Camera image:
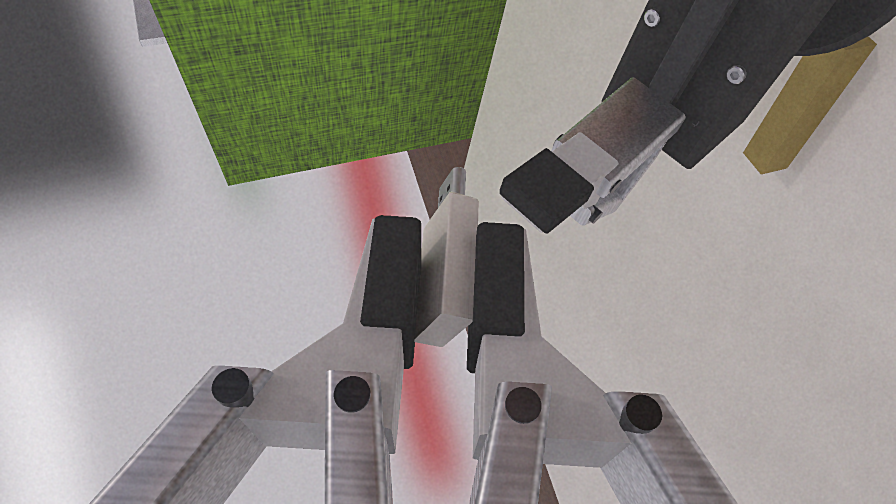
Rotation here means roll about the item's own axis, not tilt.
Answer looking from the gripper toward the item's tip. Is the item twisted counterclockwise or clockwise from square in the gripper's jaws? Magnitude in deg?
19.5° clockwise
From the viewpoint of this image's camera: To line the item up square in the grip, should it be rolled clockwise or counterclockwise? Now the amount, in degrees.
19.5° counterclockwise
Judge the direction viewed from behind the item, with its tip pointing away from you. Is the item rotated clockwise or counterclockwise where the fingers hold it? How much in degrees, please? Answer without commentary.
19.5° clockwise
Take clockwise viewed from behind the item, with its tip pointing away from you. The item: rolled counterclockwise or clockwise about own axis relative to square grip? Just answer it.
clockwise
